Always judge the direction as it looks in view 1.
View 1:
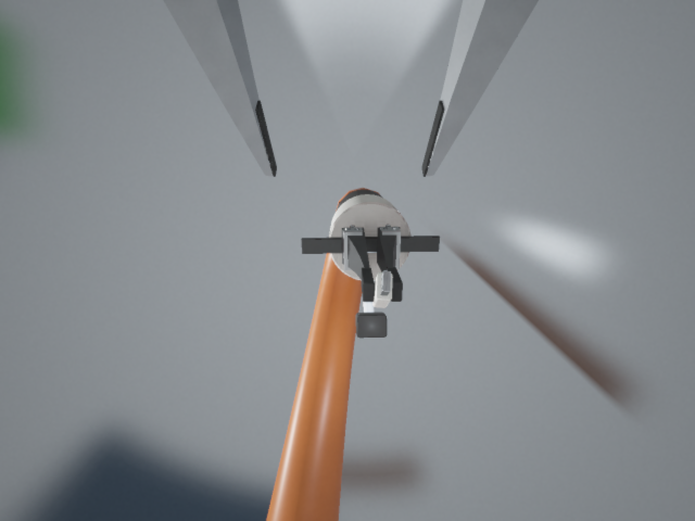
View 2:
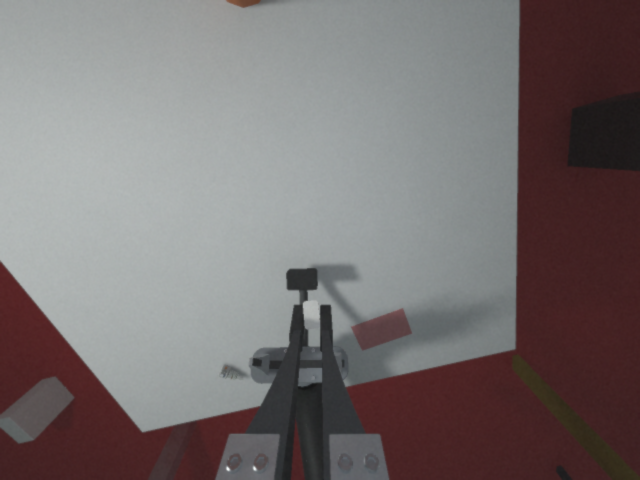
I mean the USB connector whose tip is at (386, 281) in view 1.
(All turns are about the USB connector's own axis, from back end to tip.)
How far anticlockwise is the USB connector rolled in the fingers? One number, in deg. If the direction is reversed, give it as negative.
-6.0
